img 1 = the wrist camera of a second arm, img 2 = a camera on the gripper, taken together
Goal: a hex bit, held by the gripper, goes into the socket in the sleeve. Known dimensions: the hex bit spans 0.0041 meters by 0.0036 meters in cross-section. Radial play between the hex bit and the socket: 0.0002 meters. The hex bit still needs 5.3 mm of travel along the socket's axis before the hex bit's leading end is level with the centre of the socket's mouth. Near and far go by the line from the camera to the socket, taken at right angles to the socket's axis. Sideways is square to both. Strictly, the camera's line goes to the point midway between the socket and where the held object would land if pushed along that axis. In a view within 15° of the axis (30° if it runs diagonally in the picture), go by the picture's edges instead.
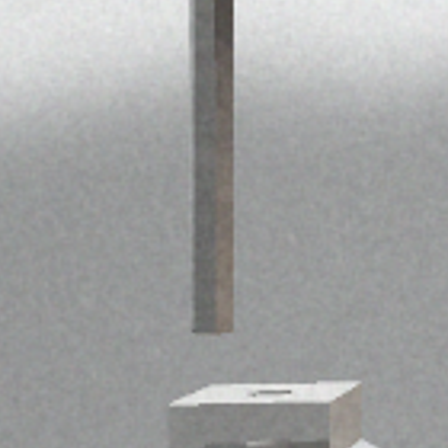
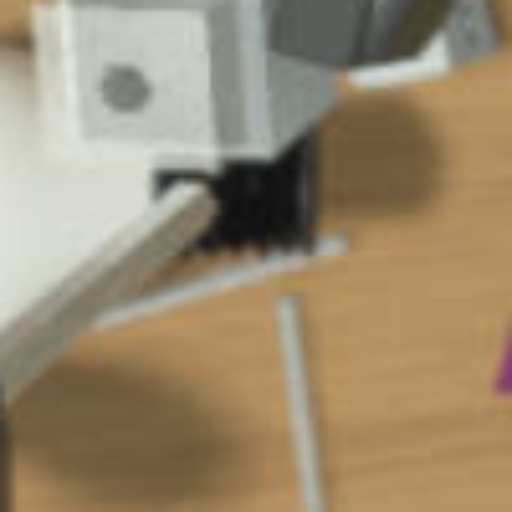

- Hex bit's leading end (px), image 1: x=211, y=332
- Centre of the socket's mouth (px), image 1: x=269, y=392
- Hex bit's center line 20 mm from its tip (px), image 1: x=211, y=137
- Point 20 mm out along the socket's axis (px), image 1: x=270, y=190
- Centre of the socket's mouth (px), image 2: x=124, y=88
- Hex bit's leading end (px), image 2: x=193, y=204
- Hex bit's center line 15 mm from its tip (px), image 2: x=108, y=277
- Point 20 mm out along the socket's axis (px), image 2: x=2, y=176
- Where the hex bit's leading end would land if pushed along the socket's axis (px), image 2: x=221, y=180
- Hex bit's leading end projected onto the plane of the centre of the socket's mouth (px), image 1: x=211, y=384

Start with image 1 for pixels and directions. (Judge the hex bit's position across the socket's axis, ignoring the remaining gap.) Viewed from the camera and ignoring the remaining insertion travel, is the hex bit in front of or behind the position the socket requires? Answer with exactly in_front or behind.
behind

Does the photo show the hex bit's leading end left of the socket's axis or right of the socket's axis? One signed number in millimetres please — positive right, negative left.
-5.1

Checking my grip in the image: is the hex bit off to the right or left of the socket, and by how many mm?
Left, 5.1 mm

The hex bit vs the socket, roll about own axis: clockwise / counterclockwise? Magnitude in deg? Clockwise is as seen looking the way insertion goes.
Clockwise, 4.6 deg

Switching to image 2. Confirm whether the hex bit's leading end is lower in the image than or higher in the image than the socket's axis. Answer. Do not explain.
Lower
